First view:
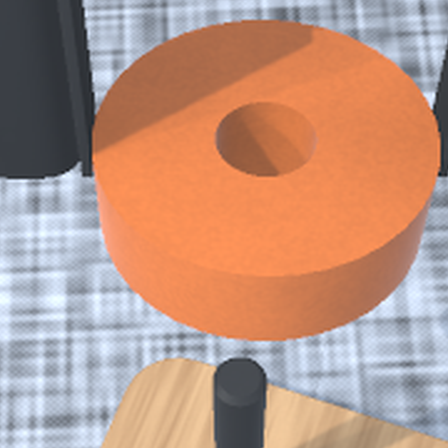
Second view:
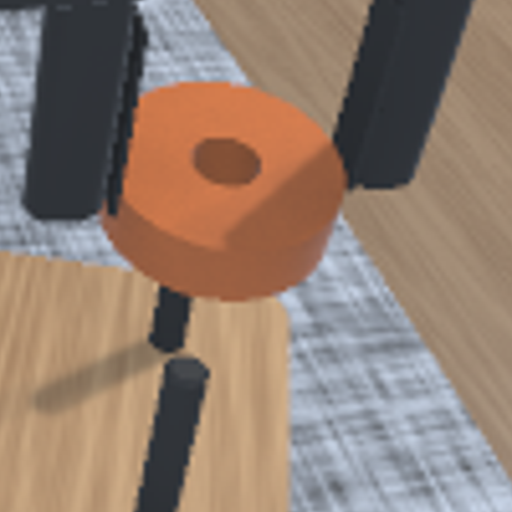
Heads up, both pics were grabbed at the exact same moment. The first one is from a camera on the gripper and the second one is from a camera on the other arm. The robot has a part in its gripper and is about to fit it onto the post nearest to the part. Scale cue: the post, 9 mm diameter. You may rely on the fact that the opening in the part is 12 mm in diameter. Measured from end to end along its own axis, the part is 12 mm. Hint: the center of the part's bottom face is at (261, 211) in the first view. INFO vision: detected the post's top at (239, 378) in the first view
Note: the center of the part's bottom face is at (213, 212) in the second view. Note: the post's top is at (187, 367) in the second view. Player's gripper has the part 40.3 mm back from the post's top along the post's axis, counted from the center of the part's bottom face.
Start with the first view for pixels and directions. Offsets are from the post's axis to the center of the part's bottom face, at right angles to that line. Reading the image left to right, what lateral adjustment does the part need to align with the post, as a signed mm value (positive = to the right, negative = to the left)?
-2.5 mm
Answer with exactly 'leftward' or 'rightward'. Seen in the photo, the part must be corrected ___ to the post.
leftward
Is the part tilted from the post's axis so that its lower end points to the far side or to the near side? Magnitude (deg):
7.5 degrees to the near side
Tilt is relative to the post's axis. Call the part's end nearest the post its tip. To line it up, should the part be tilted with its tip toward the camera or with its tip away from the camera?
Tilt it 7.5° with its tip away from the camera.
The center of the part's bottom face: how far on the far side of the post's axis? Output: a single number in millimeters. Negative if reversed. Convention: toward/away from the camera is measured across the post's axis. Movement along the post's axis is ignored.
3.2
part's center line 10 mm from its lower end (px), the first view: (265, 152)
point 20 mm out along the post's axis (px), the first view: (240, 314)
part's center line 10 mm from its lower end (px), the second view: (224, 170)
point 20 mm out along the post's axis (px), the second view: (204, 288)
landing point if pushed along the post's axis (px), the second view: (179, 380)
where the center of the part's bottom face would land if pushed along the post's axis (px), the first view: (255, 360)
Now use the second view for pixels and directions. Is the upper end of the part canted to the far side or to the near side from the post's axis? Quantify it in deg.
7.2 degrees to the near side
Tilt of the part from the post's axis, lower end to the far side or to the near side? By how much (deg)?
7.2 degrees to the far side
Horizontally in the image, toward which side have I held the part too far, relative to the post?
The left.
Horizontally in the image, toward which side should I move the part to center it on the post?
The right.
